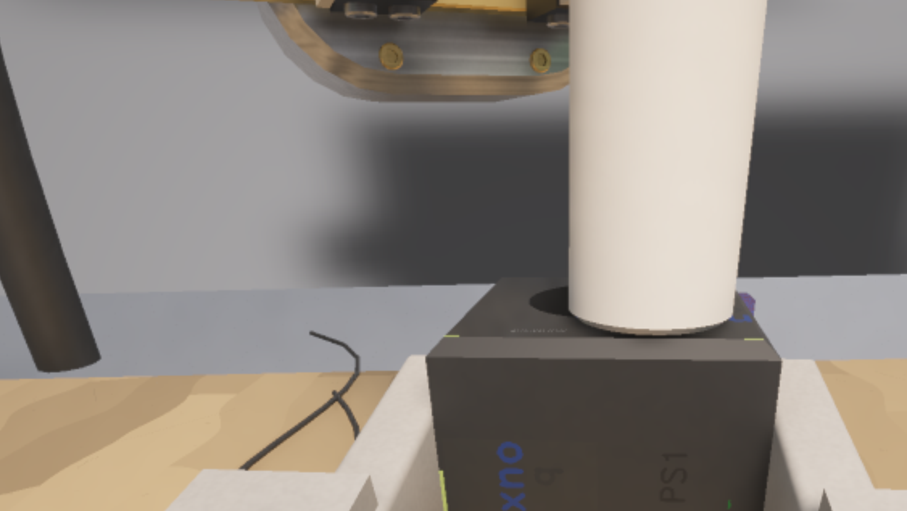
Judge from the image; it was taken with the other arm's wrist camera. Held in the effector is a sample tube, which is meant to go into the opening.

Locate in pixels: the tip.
(649, 315)
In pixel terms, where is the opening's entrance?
(602, 299)
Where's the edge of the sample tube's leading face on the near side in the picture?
(651, 334)
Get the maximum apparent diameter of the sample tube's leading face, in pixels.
146 px
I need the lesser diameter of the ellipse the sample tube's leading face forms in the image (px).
35 px
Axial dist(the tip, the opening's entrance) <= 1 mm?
yes
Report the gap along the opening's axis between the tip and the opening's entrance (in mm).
0.4 mm
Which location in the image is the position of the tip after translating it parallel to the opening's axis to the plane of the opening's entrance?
(648, 318)
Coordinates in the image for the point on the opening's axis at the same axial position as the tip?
(602, 296)
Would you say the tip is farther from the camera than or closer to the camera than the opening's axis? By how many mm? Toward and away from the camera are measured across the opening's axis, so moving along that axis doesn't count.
closer, 11.8 mm
